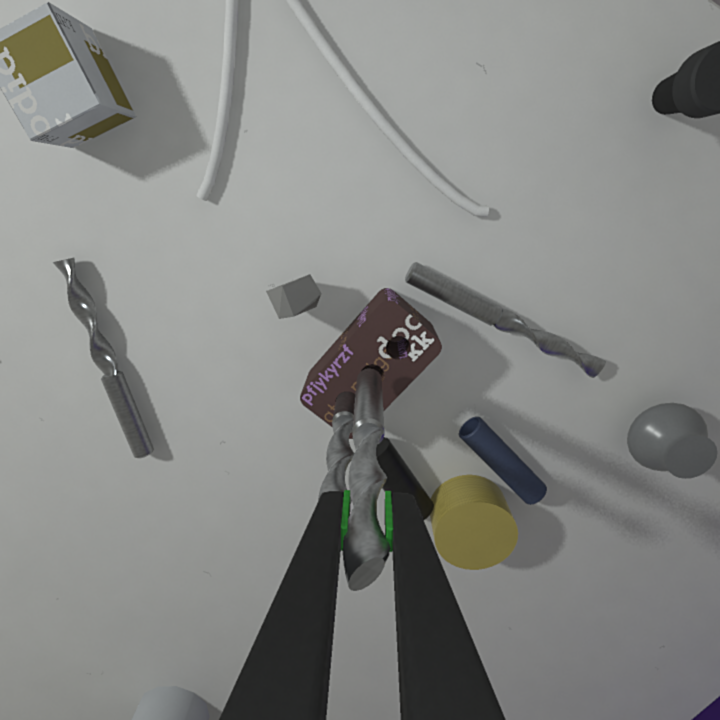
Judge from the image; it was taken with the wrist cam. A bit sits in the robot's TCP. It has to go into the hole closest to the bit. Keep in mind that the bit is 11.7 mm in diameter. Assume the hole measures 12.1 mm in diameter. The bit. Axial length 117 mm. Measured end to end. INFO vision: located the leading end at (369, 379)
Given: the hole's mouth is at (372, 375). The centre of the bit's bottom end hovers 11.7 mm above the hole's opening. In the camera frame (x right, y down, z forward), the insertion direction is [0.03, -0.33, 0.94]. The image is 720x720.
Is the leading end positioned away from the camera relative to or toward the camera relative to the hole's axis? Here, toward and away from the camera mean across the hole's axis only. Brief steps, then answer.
Leading end at (369, 379), hole at (372, 375)
Gap along the axis ≈ 11.7 mm
Pushed straight in, it lands at (369, 370)
Its miss has a component of 5.2 px toward the camera
Scale that way ≈ 1.89 px/mm
Offset = 5.2 / 1.89 = 2.8 mm
=> toward

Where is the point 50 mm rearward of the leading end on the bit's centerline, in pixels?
(368, 430)

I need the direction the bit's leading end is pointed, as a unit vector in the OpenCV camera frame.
[0.03, -0.33, 0.94]

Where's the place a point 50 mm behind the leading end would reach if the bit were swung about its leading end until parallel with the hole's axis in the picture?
(368, 430)
